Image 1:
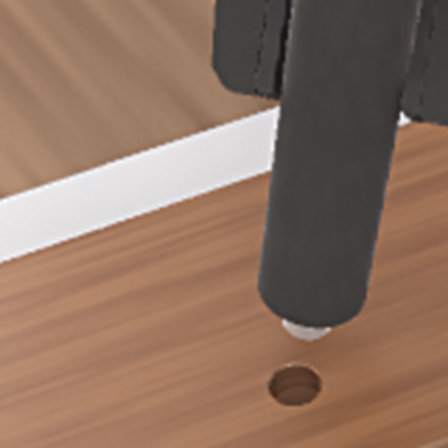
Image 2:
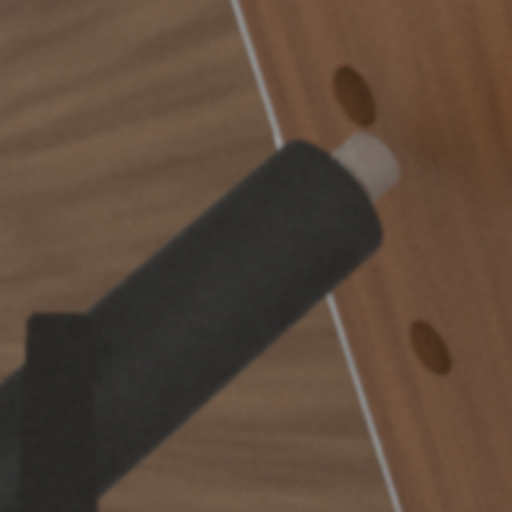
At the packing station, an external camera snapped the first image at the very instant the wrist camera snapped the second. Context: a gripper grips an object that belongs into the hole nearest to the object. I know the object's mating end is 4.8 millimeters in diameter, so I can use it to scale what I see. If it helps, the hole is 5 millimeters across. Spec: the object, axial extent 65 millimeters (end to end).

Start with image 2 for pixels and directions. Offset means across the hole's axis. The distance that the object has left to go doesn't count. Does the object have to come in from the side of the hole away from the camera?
No

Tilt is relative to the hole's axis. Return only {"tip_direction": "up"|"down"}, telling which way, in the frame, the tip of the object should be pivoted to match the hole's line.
{"tip_direction": "down"}

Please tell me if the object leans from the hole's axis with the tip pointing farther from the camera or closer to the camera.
closer

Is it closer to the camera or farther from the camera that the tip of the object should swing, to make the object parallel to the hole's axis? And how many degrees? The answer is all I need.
4.7° farther

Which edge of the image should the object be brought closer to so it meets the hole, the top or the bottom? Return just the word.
top
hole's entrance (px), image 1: [295, 384]
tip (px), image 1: [306, 322]
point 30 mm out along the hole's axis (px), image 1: [262, 176]
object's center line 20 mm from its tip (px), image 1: [329, 175]
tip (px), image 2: [377, 157]
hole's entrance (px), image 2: [353, 98]
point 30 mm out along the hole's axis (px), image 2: [28, 272]
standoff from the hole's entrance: 2.5 mm
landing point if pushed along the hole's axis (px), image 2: [403, 143]
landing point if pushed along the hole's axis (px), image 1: [309, 338]
